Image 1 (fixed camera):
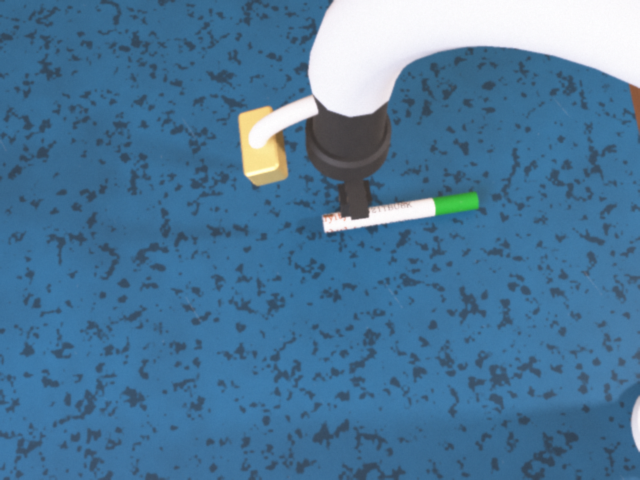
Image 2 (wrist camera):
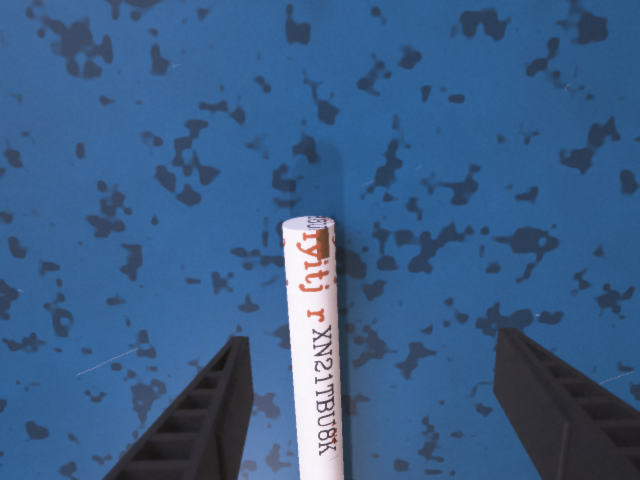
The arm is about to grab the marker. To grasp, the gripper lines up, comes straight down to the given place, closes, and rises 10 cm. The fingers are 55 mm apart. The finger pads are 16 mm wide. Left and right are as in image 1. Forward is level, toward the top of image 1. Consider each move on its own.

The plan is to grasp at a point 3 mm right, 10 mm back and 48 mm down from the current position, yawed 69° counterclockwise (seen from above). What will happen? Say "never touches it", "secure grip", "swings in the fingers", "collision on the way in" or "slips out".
collision on the way in

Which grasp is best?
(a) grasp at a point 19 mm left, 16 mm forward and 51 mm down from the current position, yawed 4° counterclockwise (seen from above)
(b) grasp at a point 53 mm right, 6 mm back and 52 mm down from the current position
(b)

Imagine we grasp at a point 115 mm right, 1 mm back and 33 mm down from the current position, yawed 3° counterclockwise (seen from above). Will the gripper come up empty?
Yes.

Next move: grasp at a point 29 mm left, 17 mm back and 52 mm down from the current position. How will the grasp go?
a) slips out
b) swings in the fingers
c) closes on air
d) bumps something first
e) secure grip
c

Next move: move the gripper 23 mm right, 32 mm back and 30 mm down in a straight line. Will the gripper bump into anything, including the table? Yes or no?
No

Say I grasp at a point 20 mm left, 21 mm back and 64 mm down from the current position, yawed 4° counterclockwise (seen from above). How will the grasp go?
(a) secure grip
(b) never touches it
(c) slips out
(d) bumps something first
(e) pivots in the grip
d
